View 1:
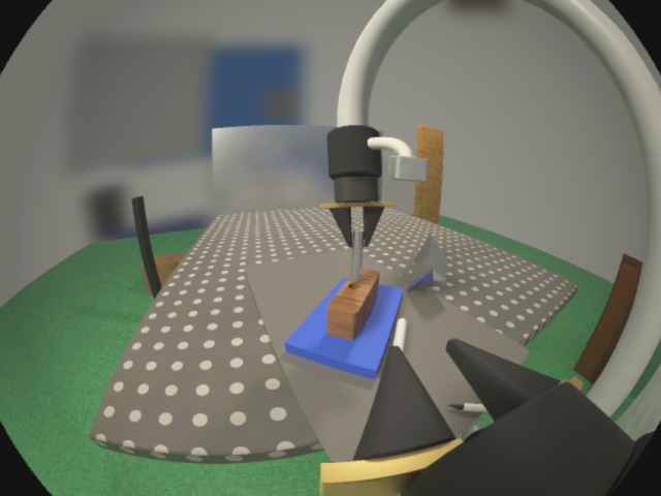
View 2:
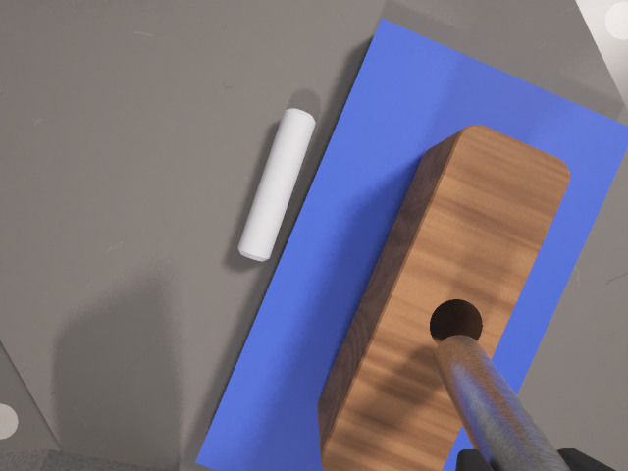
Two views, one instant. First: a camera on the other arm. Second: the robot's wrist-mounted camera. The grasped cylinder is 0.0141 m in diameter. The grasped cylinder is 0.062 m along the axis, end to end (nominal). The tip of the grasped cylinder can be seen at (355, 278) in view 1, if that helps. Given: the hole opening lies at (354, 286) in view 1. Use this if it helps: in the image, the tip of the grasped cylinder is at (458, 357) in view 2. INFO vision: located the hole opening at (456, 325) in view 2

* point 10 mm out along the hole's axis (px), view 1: (354, 279)
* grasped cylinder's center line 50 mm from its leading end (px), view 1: (358, 240)
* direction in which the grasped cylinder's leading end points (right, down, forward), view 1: [-0.05, 0.99, 0.13]
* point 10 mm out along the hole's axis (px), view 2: (468, 334)
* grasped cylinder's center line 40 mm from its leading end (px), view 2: (516, 456)
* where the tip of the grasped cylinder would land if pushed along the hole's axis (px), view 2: (450, 350)
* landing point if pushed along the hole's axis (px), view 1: (355, 283)
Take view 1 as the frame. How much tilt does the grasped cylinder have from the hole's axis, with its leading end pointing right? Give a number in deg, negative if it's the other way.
-1
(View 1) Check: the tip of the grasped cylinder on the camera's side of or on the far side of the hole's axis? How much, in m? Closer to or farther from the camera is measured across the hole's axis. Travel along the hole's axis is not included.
far side, 0.0076 m
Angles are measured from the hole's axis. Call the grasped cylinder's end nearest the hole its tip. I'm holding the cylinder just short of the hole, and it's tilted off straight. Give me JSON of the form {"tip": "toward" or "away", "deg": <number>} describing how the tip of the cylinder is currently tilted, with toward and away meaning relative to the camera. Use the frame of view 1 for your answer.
{"tip": "toward", "deg": 12}
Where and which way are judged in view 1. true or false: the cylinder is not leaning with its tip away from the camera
true
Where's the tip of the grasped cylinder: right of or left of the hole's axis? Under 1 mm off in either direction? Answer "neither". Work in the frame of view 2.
left
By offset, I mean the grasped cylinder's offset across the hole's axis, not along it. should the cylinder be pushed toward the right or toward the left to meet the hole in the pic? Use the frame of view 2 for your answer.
toward the right
